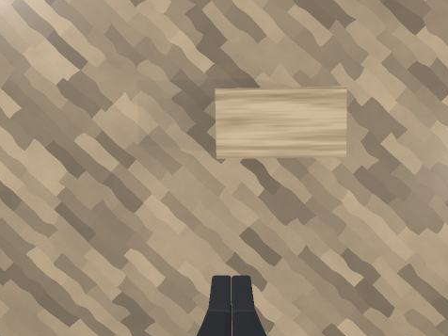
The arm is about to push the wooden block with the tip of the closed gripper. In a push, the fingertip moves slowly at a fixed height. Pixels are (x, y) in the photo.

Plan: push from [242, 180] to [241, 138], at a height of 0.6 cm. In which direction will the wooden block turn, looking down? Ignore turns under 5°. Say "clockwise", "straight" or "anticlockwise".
clockwise
